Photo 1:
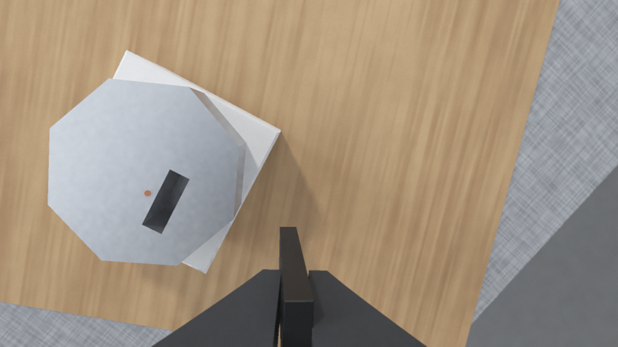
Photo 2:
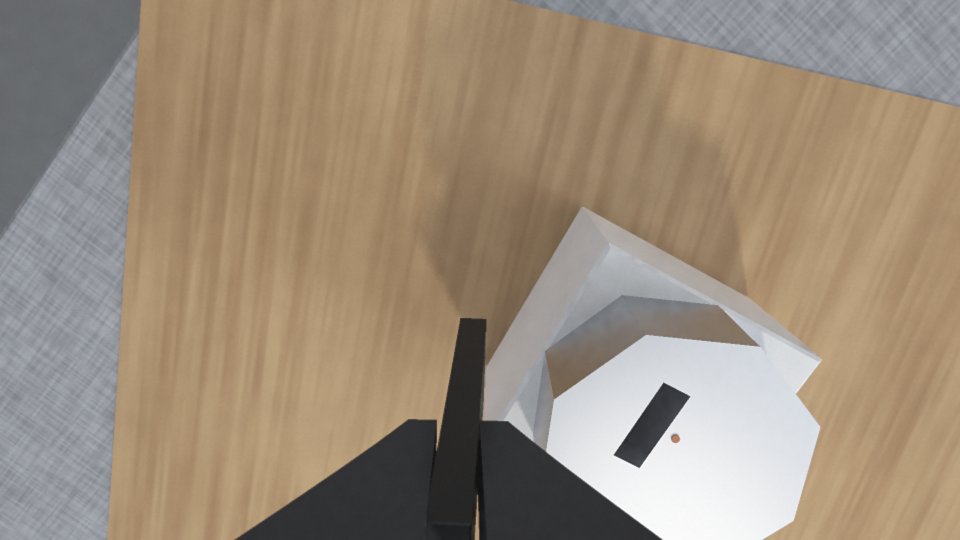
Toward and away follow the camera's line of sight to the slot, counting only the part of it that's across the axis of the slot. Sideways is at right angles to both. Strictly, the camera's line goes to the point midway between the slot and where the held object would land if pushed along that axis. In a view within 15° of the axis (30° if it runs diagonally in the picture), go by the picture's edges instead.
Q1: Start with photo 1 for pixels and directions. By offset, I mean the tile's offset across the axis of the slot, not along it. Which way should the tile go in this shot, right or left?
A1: It should go left.
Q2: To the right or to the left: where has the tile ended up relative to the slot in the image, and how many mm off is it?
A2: To the right, 43 mm
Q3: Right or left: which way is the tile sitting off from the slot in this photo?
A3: right
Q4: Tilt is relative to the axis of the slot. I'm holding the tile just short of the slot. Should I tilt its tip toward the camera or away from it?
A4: Toward the camera.
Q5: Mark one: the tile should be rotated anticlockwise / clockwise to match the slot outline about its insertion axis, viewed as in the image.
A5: clockwise
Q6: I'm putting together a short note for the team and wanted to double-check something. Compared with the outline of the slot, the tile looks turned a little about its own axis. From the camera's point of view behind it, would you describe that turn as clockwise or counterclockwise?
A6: Counterclockwise
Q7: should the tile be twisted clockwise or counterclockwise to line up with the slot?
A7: clockwise
